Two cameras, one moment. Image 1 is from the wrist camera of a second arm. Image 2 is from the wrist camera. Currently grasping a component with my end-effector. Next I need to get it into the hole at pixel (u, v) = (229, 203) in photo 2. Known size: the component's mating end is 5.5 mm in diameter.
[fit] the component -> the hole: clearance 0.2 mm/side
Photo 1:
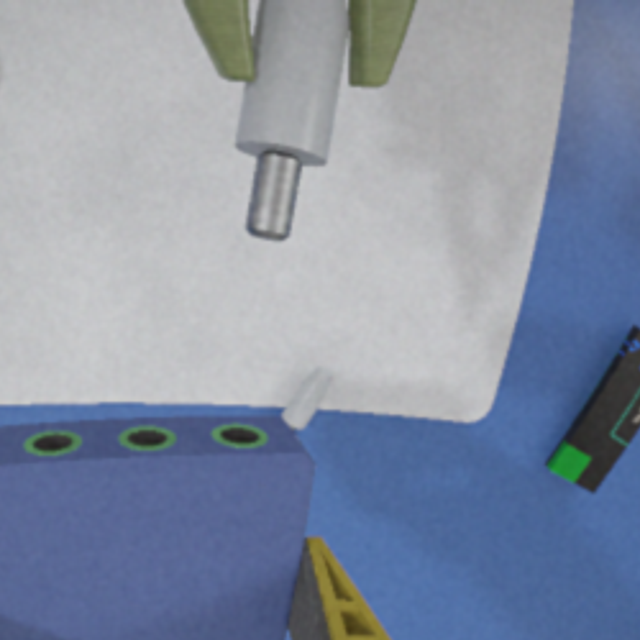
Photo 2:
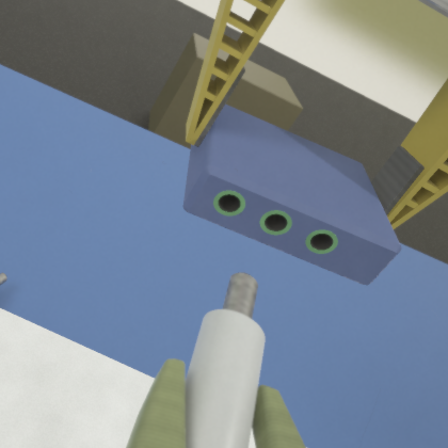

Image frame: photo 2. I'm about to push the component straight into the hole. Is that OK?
Not yet. Swing the component's back end 13° right and 4° closer to the camera, pivoting on its leading end. Shift the component 2.9 mm left and 5.7 mm farther from the camera. Then push it straight in.
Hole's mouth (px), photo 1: (239, 435)
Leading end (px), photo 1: (266, 238)
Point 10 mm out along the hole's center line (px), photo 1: (244, 371)
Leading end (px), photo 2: (244, 279)
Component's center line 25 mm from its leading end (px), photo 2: (214, 416)
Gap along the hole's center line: 29.7 mm
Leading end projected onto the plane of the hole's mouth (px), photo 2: (240, 185)
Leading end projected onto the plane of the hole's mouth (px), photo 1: (249, 455)
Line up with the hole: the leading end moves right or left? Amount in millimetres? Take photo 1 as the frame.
Left, 1.7 mm
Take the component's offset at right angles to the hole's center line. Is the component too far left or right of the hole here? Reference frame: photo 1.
right
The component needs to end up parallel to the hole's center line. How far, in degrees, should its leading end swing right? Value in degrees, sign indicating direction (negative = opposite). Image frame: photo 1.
7
